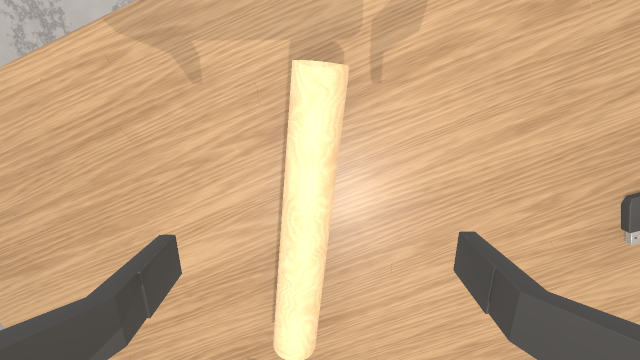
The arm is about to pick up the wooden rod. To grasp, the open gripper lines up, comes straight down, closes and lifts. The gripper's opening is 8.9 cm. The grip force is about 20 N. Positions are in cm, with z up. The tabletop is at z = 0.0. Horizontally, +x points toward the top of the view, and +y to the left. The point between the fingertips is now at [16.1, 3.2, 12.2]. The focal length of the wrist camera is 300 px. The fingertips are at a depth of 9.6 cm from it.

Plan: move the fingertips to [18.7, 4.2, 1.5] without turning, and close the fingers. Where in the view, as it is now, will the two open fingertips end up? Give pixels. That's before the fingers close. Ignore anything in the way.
[231, 127] and [372, 126]

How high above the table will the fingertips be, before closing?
1.5 cm

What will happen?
It's held firmly, and lifts cleanly.
